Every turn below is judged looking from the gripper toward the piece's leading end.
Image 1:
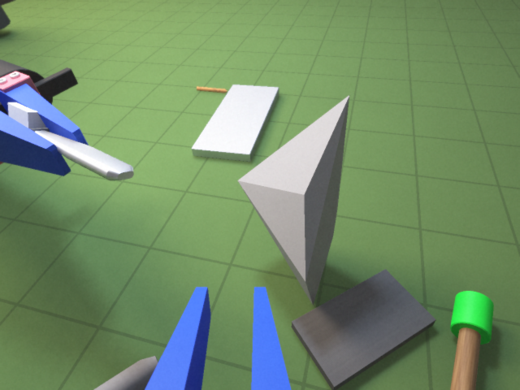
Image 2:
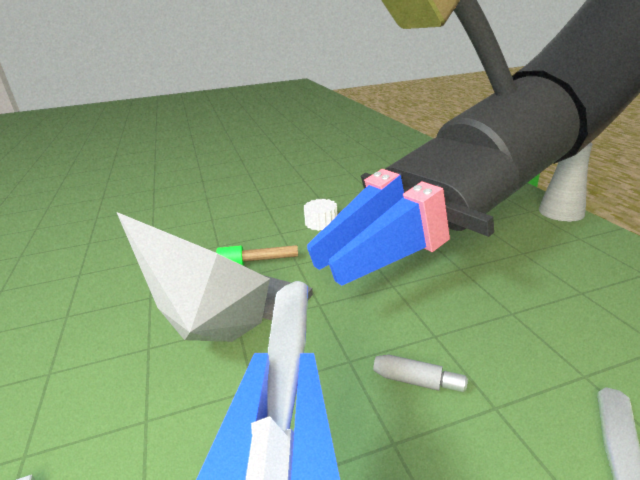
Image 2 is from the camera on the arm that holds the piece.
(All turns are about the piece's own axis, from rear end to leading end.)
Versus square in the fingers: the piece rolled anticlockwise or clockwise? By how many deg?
anticlockwise, 28.0 degrees
